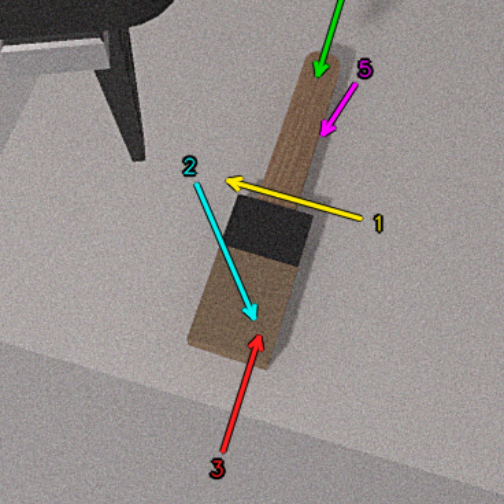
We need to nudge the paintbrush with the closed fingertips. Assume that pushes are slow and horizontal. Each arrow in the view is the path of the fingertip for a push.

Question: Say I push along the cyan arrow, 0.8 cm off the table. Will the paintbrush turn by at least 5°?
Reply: Yes.
